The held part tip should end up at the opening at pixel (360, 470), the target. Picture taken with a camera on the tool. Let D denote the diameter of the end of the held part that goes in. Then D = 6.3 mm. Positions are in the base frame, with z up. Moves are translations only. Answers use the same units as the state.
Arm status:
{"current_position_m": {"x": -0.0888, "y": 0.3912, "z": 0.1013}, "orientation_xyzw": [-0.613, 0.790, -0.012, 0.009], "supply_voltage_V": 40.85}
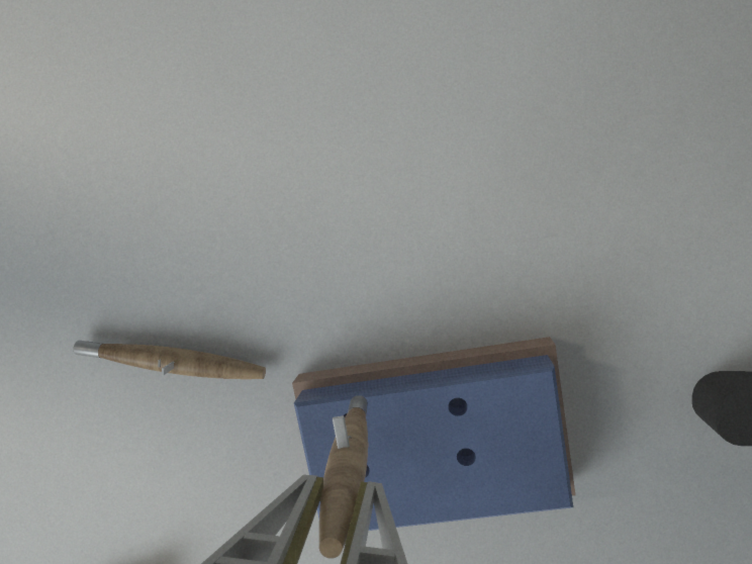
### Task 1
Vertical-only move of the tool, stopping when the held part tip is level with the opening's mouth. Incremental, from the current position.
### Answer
{"x": 0.0000, "y": 0.0000, "z": -0.0134}

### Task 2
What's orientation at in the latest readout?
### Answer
[-0.613, 0.790, -0.012, 0.009]

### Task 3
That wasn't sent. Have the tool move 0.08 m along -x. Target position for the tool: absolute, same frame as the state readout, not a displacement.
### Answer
{"x": -0.1688, "y": 0.3912, "z": 0.1013}
